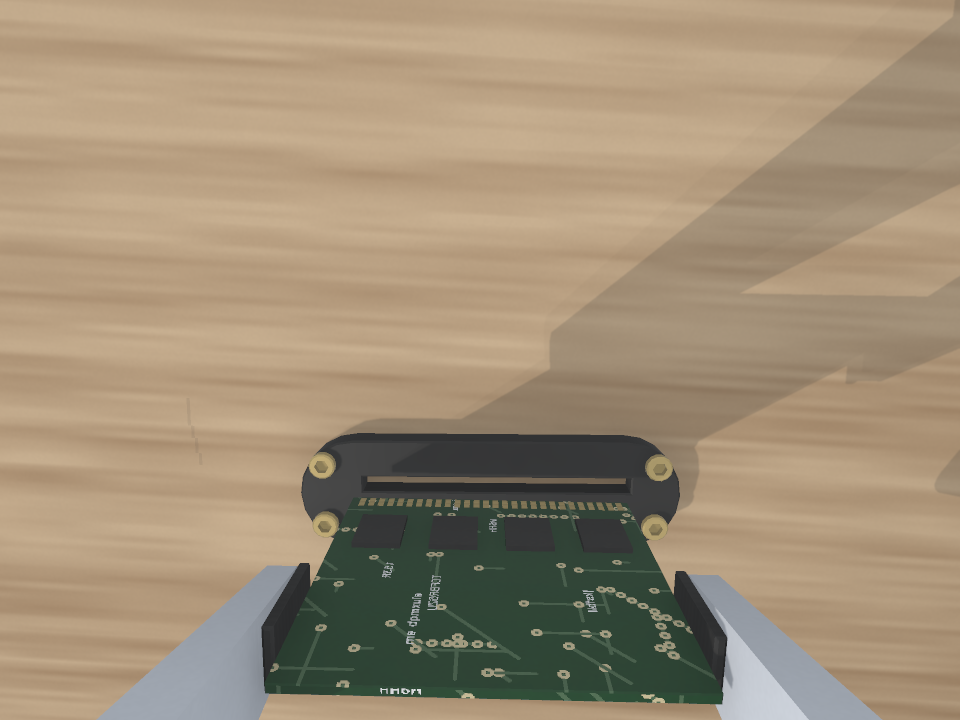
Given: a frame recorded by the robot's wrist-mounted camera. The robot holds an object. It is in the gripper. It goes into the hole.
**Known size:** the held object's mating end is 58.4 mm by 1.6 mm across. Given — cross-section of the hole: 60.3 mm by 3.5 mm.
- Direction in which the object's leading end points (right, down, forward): [0.02, -0.23, 0.97]
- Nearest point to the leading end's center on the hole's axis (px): (497, 498)
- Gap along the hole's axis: 7.1 mm
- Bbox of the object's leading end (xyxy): [357, 497, 622, 509]

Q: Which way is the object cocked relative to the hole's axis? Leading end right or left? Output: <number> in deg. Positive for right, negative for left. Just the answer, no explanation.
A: 0
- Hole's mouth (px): (496, 485)

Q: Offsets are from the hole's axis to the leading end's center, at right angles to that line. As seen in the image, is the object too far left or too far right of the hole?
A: Too far left
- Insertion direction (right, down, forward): [0.02, -0.23, 0.97]
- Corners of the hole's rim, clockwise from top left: (362, 477), (631, 479), (630, 493), (363, 491)
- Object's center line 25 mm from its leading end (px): (490, 565)
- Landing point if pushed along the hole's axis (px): (489, 489)

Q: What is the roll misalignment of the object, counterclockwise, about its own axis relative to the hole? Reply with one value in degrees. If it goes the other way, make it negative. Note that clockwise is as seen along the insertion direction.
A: -1
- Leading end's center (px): (489, 503)

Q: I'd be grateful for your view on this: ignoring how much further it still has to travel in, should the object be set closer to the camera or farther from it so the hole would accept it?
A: closer

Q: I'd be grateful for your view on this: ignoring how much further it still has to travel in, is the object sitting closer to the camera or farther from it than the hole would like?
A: farther
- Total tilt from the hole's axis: 0°
